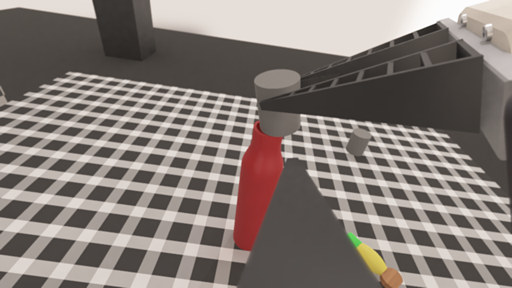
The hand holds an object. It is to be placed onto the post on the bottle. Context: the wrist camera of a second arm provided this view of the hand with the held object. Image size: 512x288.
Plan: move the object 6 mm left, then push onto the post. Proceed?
No. Swing the object's top 13° right and 4° away from the camera, pivoting on its leading end. Then make that move, and slide it straight on.
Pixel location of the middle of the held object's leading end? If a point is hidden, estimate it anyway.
[280, 125]
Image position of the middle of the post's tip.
[269, 127]
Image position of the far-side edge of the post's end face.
[270, 119]
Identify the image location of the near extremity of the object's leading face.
[278, 137]
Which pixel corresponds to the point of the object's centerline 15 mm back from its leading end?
[278, 103]
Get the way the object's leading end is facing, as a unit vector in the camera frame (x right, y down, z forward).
[0.11, 0.79, 0.61]
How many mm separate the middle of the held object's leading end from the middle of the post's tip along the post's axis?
3 mm
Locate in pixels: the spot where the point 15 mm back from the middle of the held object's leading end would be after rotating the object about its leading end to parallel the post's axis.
[284, 102]
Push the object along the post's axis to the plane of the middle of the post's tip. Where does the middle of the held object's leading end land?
[279, 129]
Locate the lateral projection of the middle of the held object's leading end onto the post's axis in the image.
[269, 123]
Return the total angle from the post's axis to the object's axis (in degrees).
14
